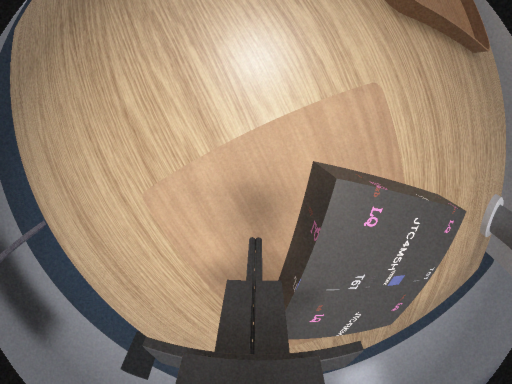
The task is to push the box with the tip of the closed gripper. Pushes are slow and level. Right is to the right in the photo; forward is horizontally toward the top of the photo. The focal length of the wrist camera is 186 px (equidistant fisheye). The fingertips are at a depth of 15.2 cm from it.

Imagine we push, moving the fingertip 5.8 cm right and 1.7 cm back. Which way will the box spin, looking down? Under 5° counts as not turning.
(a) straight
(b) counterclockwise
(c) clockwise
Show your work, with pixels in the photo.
The push goes from (255, 242) to (319, 255).
In the photo, it goes mostly right.
The center of mass is at (371, 271). Projected to the push's height, it's at (365, 263).
The push's line passes through the center of mass.
Pushing right, through the center of mass, slides it with almost no turn.
Answer: a

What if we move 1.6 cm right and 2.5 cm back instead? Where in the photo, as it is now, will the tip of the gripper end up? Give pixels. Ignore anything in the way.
(273, 264)
